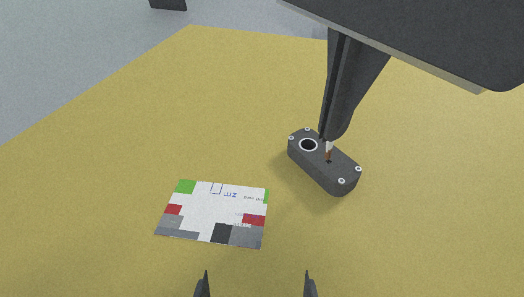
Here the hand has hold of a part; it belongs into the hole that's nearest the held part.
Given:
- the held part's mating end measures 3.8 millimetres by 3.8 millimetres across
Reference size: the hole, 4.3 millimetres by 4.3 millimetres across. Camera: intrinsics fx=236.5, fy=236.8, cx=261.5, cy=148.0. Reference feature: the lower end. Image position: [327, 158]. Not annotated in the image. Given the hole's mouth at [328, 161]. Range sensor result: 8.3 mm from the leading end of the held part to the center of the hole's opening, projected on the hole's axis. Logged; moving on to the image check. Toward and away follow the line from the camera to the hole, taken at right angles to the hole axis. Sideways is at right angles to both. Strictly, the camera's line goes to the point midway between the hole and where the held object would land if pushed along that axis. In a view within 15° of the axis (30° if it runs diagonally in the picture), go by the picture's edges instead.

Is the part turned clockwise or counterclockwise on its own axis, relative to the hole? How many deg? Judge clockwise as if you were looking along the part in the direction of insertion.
Can't tell exactly from this view: probably between 60.0° clockwise and 14.0° counterclockwise. I'd look again from closer, or from another side.

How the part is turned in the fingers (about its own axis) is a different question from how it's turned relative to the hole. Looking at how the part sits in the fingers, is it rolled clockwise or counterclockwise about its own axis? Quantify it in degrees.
Hard to tell from this view: somewhere between 9.0° clockwise and 65.0° counterclockwise. I'd look again from closer, or from another side.

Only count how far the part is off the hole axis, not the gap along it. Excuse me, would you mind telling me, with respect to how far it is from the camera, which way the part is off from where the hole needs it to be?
Too near the camera
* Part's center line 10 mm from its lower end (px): [328, 150]
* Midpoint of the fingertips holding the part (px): [330, 136]
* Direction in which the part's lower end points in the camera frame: [0.08, 0.65, 0.75]
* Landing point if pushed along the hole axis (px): [325, 164]
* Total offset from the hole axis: 5.2 mm
